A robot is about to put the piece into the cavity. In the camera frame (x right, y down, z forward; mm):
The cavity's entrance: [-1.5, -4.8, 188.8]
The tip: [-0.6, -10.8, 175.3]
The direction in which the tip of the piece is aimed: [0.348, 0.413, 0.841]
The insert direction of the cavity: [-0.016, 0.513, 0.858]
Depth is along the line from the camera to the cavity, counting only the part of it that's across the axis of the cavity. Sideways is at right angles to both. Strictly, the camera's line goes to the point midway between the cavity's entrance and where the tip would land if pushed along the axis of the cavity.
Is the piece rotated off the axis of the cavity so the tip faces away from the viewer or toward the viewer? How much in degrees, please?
away, 5°
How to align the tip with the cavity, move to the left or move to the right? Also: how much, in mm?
left, 1 mm
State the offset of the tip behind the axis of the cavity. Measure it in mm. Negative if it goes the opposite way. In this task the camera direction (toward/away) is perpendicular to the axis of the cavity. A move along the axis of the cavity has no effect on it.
-2
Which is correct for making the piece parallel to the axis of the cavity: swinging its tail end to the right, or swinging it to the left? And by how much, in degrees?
right, 21°
